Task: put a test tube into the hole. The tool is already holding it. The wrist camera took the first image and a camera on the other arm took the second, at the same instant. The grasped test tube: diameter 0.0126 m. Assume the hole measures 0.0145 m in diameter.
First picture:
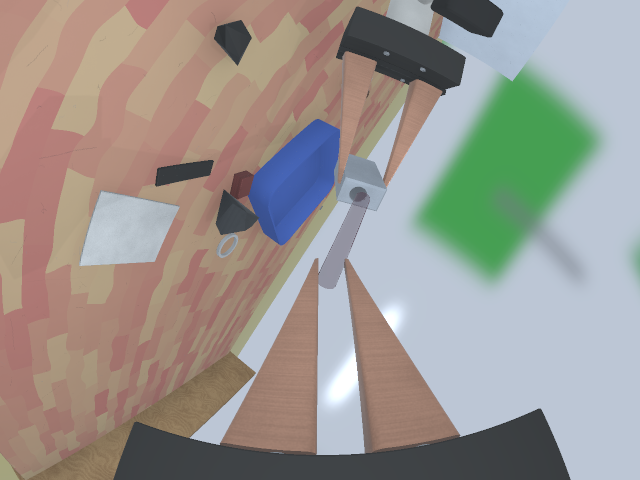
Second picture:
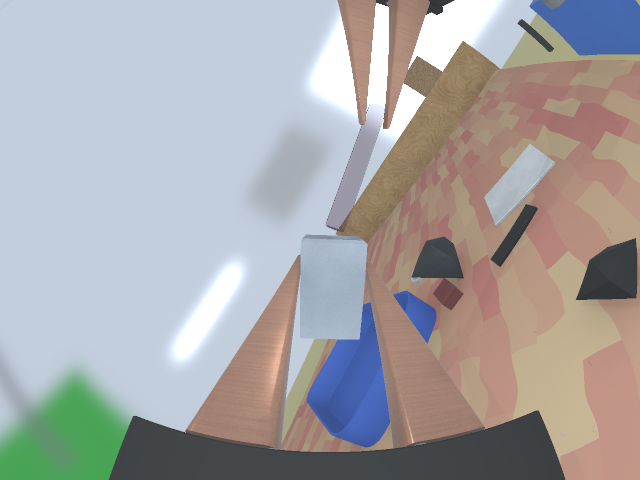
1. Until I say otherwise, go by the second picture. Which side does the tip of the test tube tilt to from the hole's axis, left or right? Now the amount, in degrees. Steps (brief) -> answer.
Tip at (334, 228)
50 mm back along its center line: (360, 157)
If it were straight, that would be at (337, 147)
The difference has a component of 23.8 px right
At about 1.59 px/mm, that's 23.8 / 1.59 = 15.0 mm
Its tail end leans asin(15.0 / 50) = 17° that way, so its tip points left
Answer: Left, 17 degrees
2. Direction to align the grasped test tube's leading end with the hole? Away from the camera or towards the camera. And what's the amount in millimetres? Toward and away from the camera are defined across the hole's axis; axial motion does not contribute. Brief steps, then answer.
The second picture: tip at (334, 228), hole at (339, 237)
The first picture: tip at (363, 197), hole at (358, 194)
Let g be the gap along the axis, d the offset away from the second picture's camera, and s the offset to the right in the second picture
s ≈ -3.4 mm
In the second picture it looks 5.2 mm out along the axis: 0.99 g + 0.12 d = 5.2
In the first picture it looks 3.5 mm out along the axis: 0.51 g + 0.69 d - 0.51 s = 3.5
Solving: g = 5.4 mm, d = -1.5 mm
Answer: Away, 1.5 mm
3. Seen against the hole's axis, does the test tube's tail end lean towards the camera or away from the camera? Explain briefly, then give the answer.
If it were straight, the test tube would be seen about 85° from end-on
It's seen about 97° from end-on
Its tail end leans 97 - 85 = 12° away from the camera, so its tip points towards the camera
Answer: Away
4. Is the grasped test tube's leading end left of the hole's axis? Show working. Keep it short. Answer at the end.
Tip at (334, 228), hole at (339, 237)
Gap along the axis ≈ 5.4 mm
Pushed straight in, it lands at (334, 237)
Its miss has a component of 5.5 px left
Scale that way ≈ 1.62 px/mm
Offset = 5.5 / 1.62 = 3.4 mm
Answer: Yes
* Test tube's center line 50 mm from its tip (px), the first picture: (346, 236)
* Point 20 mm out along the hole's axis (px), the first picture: (360, 207)
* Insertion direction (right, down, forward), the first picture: [0.01, -0.67, 0.74]
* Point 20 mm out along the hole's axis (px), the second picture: (341, 205)
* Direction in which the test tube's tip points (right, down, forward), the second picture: [-0.34, 0.94, -0.02]
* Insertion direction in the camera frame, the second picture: [-0.03, 0.99, 0.17]
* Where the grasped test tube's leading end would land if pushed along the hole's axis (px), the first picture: (362, 194)
